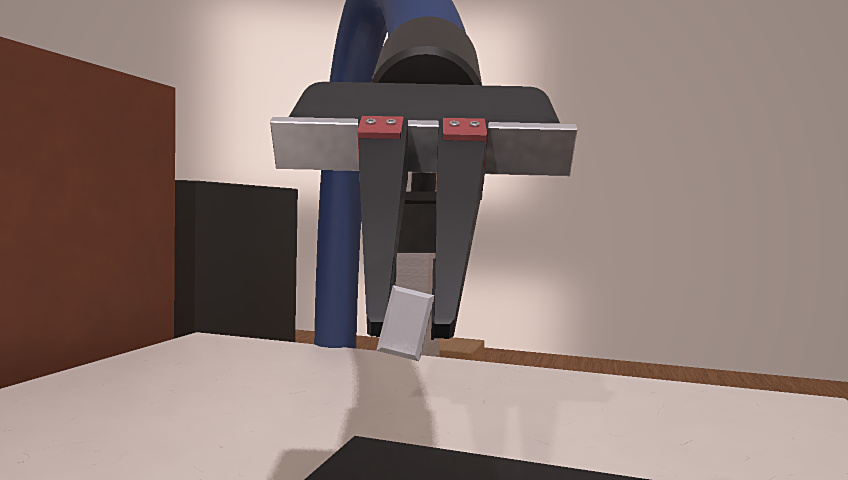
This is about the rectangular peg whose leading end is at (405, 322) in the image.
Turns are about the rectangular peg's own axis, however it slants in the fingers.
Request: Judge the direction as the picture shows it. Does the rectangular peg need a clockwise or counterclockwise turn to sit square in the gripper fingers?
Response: counterclockwise
